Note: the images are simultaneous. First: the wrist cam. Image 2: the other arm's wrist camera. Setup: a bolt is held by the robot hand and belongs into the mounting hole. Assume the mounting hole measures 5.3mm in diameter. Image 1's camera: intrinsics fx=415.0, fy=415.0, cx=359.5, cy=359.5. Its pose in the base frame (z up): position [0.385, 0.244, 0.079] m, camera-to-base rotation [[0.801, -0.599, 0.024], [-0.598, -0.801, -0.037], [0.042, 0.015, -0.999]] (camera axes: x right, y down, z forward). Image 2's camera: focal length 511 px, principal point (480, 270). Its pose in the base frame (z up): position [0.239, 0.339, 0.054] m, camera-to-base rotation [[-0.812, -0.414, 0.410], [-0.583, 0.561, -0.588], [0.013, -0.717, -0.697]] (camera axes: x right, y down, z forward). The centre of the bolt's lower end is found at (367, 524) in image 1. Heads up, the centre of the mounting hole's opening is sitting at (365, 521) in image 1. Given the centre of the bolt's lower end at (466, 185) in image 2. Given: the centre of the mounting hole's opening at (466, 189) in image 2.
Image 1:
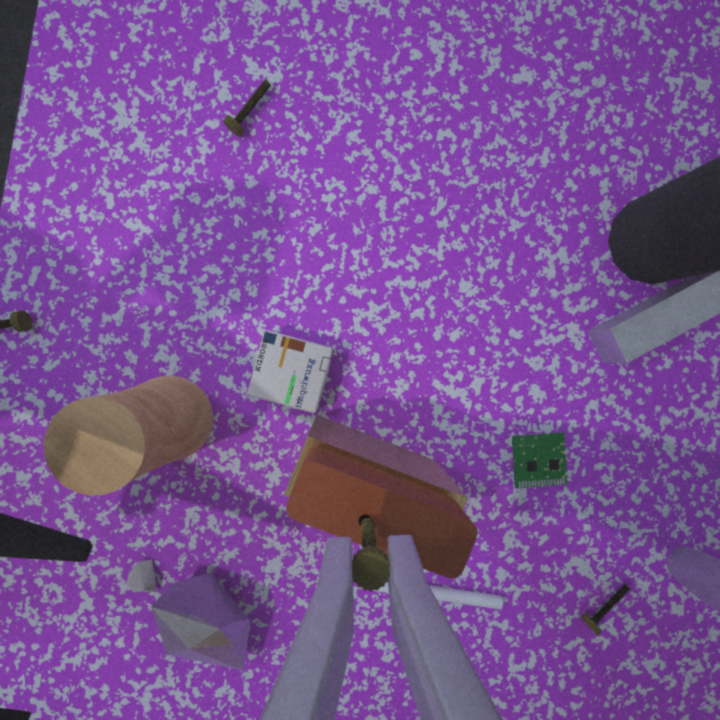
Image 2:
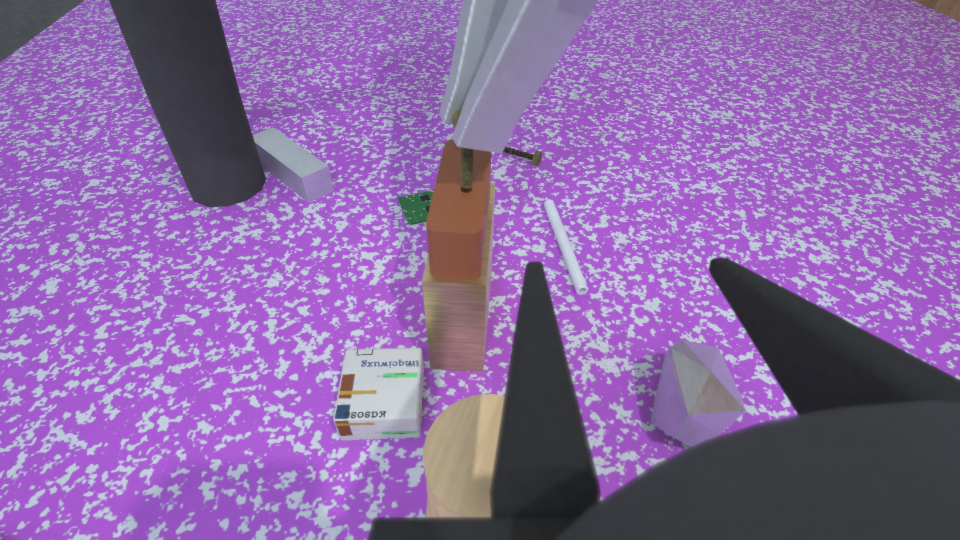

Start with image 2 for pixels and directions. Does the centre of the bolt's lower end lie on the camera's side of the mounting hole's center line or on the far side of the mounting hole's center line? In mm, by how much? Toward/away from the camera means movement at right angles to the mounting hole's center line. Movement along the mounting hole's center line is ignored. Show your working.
Image 2: tip at (466, 185), mounting hole at (466, 189)
Image 1: tip at (367, 524), mounting hole at (365, 521)
Let g be the gap along the axis, d the offset away from image 2's camera, and s the offset to the right in image 2
s ≈ 0.2 mm
In image 2 it looks 1.7 mm out along the axis: 0.82 g + 0.58 d = 1.7
In image 1 it looks 0.9 mm across the axis (right is positive): 0.91 d - 0.41 s = 0.9
Solving: g = 1.3 mm, d = 1.1 mm
Answer: 1.1 mm to the far side
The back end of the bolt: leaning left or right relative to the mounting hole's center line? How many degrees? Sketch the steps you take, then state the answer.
Tip at (466, 185)
10 mm back along its center line: (467, 166)
If it were straight, that would be at (466, 166)
The difference has a component of 0.3 px right
At about 2.29 px/mm, that's 0.3 / 2.29 = 0.1 mm
Its back end leans asin(0.1 / 10) = 1° that way, so its tip points left
Answer: 1° right
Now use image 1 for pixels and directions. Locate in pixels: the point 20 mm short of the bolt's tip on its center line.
(369, 548)
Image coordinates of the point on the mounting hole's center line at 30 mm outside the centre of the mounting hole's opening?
(370, 559)
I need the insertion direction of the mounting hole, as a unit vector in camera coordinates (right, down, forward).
[-0.04, -0.02, 1.00]
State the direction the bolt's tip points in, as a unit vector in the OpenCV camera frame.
[-0.01, -0.02, 1.00]
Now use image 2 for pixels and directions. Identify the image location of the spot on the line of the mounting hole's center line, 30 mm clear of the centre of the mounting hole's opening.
(466, 128)
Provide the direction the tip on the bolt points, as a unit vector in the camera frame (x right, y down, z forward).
[-0.03, 0.69, 0.72]
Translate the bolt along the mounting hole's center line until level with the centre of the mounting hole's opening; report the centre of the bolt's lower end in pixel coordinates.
(466, 187)
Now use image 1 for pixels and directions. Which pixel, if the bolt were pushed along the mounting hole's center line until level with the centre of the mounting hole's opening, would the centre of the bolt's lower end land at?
(367, 522)
